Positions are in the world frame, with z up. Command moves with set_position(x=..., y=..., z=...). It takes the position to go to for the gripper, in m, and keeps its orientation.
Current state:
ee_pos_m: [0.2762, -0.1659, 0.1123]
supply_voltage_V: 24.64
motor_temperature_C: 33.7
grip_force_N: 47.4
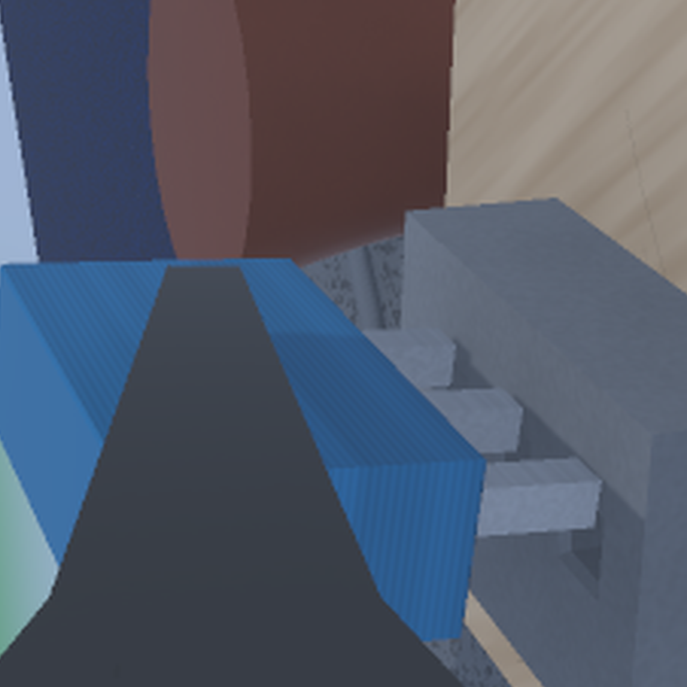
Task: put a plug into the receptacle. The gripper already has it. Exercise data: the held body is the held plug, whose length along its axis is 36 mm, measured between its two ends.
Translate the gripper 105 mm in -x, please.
set_position(x=0.1712, y=-0.1659, z=0.1123)
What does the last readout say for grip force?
47.4 N
